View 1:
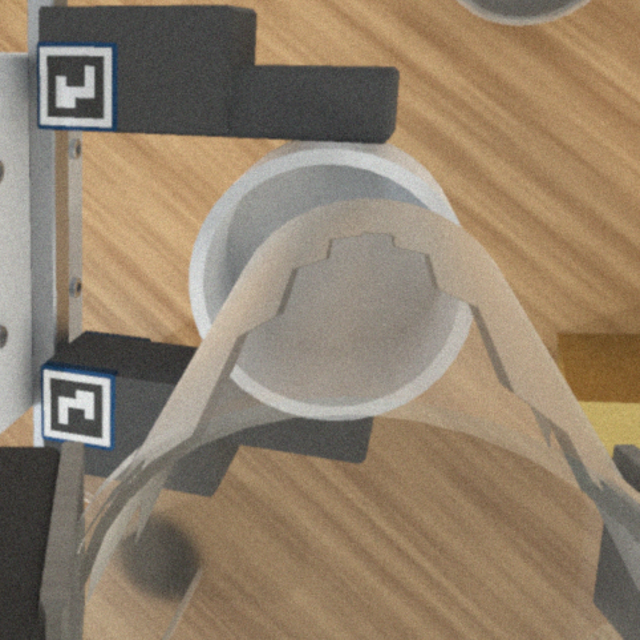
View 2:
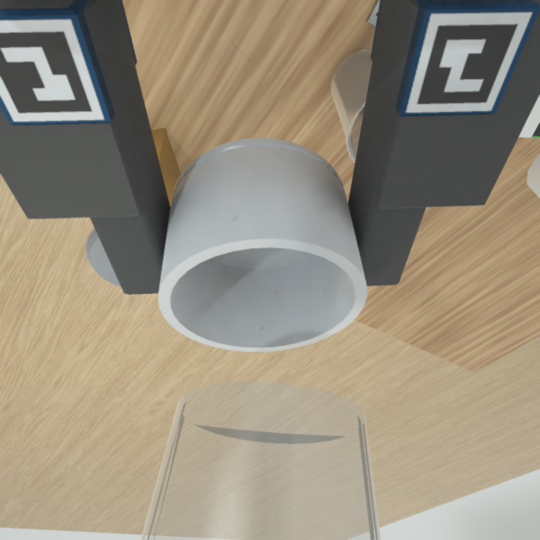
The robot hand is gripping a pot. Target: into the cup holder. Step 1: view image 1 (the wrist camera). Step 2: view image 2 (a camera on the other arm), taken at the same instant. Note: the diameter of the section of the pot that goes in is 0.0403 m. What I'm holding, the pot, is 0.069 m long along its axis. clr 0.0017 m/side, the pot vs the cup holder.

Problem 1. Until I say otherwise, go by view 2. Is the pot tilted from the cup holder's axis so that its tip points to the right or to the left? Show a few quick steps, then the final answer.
Tip at (270, 416)
20 mm back along its center line: (263, 524)
If it were straight, that would be at (276, 524)
The difference has a component of 12.7 px to the left
At about 5.32 px/mm, that's 12.7 / 5.32 = 2.4 mm
Its rear end leans asin(2.4 / 20) = 7° that way, so its tip points to the right
=> right
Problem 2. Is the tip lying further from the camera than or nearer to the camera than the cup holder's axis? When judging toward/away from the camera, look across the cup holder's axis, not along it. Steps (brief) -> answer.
View 2: tip at (270, 416), cup holder at (264, 306)
View 1: tip at (367, 329), cup holder at (326, 288)
Let g be the gap along the axis, d the offset away from view 2's camera, and s the offset to the right in view 2
s ≈ 0.4 mm
In view 2 it looks 23.8 mm out along the axis: 0.85 g + 0.53 d = 23.8
In view 1 it looks 6.8 mm across the axis (right is positive): 0.99 d - 0.12 s = 6.8
Solving: g = 23.7 mm, d = 6.9 mm
=> further
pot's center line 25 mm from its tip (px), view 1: (366, 412)
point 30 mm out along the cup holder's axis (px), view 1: (316, 341)
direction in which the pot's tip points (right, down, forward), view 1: [0.26, -0.32, 0.91]
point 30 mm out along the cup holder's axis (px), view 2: (269, 438)
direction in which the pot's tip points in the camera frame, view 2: [0.07, -0.81, 0.59]
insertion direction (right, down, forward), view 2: [-0.05, -0.80, 0.60]
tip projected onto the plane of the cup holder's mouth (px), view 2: (266, 321)
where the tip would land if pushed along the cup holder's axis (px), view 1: (367, 289)
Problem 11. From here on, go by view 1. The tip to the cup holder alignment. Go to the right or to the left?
left
